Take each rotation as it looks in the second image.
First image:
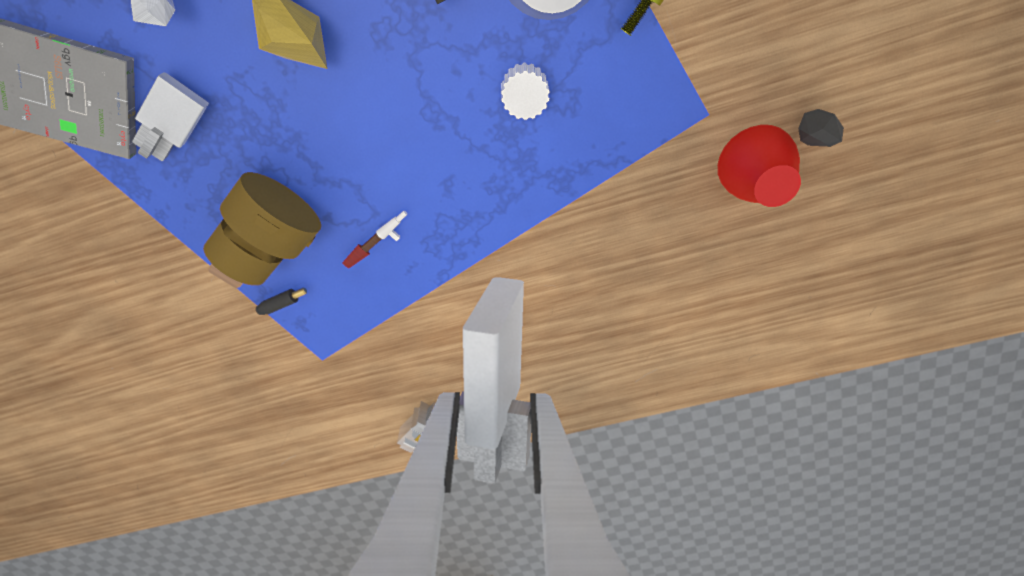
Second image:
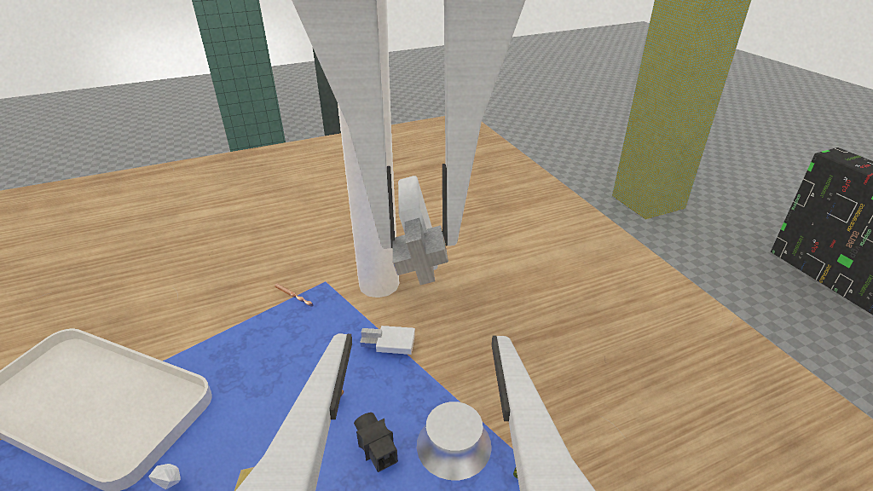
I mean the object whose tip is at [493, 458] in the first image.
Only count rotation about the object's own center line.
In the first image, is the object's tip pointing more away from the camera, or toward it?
Away
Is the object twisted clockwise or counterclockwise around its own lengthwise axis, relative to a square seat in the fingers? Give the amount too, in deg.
Counterclockwise, 14°
